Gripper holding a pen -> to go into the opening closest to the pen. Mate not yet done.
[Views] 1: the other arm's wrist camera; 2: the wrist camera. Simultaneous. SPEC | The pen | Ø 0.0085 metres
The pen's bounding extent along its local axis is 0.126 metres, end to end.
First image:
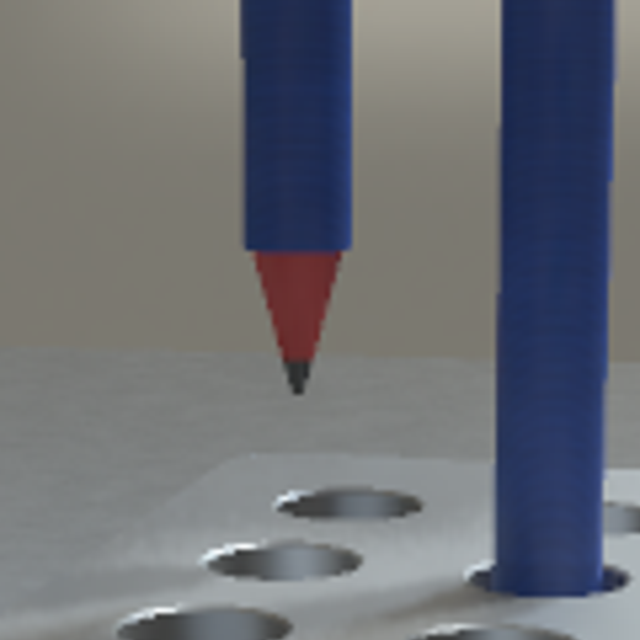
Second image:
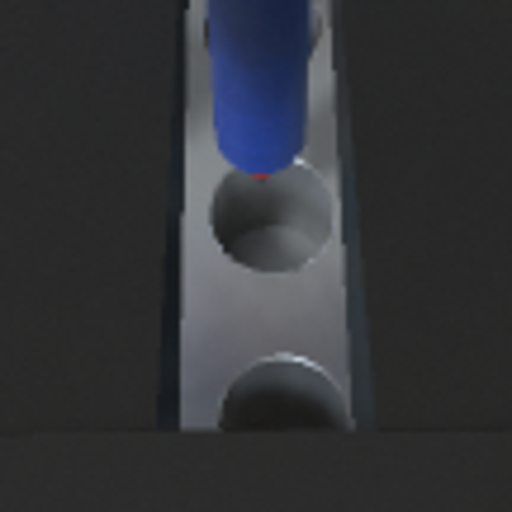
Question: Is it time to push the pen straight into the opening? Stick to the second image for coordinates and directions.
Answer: Yes. It's lined up and straight, so guide it straight in.
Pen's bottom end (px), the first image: (298, 394)
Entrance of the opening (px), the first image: (282, 560)
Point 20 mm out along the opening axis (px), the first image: (281, 312)
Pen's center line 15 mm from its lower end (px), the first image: (297, 204)
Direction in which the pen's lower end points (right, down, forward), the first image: [0.00, 0.96, 0.29]
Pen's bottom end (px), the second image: (261, 176)
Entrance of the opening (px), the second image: (272, 213)
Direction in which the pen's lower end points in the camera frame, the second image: [0.03, 0.50, 0.86]
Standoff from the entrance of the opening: 13 mm
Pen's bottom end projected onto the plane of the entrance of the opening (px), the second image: (262, 223)
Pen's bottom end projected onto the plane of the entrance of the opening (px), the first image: (298, 558)
